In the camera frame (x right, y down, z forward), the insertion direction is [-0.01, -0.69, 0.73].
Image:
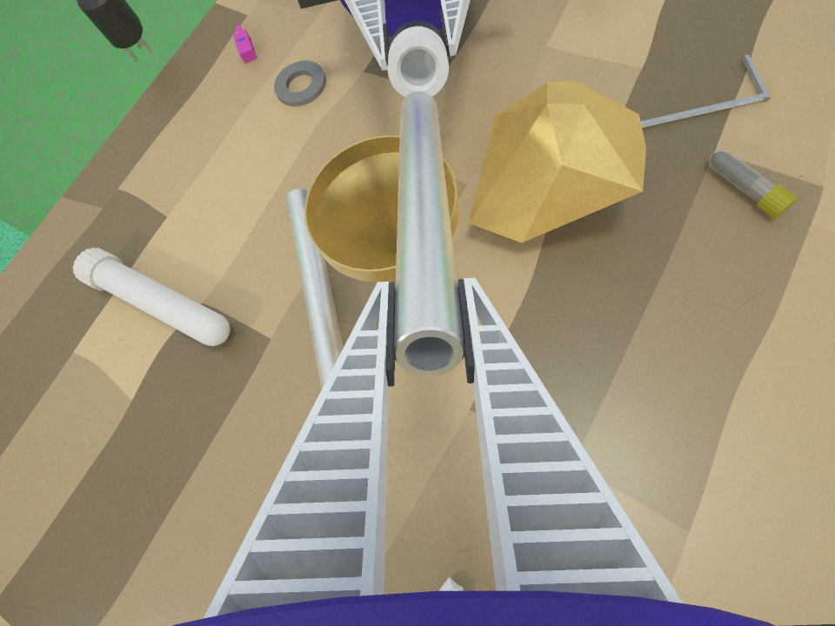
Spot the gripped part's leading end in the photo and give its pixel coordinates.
[418, 110]

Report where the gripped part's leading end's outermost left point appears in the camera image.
[400, 111]

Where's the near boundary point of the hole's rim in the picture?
[417, 50]

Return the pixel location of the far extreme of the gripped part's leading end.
[419, 128]

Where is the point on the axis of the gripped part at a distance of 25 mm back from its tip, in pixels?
[419, 135]

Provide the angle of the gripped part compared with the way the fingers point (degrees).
2

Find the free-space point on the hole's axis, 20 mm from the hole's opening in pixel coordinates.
[419, 86]

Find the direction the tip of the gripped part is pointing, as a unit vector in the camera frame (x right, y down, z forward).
[-0.01, -0.66, 0.75]

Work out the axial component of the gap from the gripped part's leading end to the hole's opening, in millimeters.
25.3

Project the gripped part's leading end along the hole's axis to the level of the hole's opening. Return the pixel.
[417, 87]

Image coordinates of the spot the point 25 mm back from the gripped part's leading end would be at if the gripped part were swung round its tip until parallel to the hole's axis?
[420, 137]

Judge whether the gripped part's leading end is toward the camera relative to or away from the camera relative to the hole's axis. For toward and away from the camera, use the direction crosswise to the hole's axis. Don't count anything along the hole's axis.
Away

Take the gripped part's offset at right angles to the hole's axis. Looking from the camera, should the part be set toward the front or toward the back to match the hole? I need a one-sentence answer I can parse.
It should be set toward the front.

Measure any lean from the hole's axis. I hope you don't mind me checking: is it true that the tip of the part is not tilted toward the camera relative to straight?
Yes
